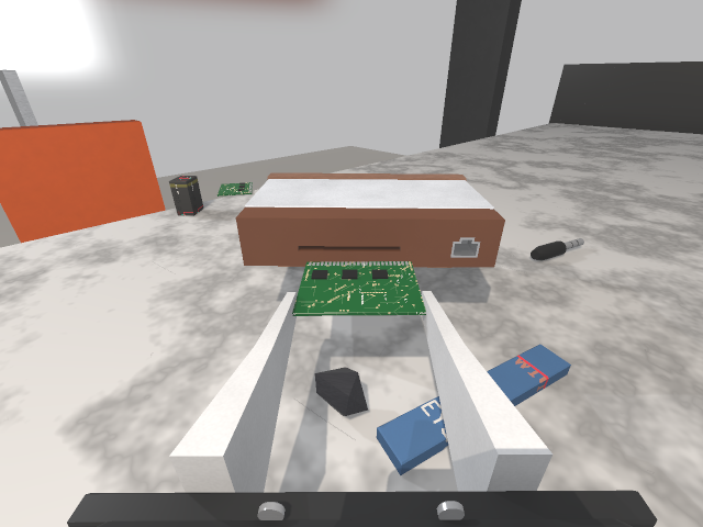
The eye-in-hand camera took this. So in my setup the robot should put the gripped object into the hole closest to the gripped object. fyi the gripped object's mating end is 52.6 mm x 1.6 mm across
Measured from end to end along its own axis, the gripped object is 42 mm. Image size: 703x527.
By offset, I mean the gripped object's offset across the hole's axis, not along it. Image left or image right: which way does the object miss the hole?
Image right
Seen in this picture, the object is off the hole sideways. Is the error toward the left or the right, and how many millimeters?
Toward the right, 5.0 mm
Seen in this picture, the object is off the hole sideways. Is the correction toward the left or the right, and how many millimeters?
Toward the left, 5.0 mm
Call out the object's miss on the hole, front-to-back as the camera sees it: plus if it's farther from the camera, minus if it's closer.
+2.7 mm
